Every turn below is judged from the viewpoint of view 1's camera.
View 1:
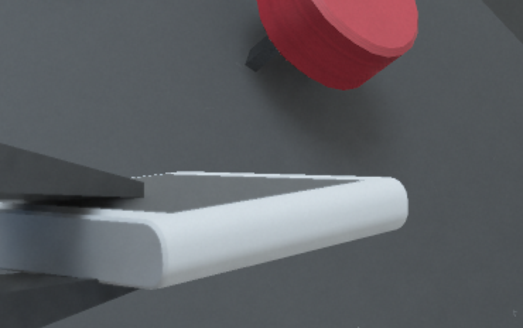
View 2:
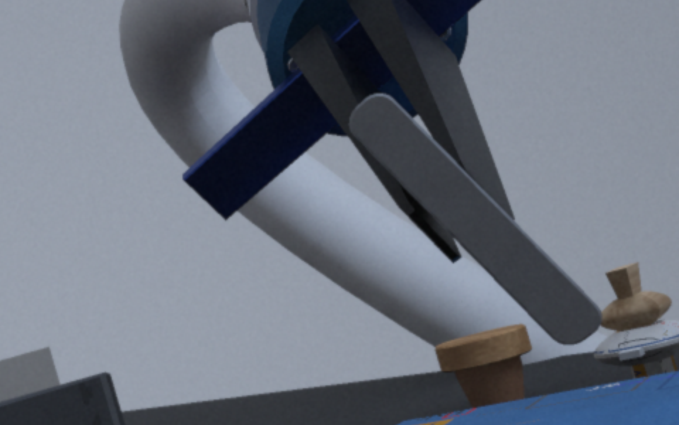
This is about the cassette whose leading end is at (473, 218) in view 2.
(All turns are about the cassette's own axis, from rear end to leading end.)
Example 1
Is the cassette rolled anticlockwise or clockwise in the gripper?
clockwise
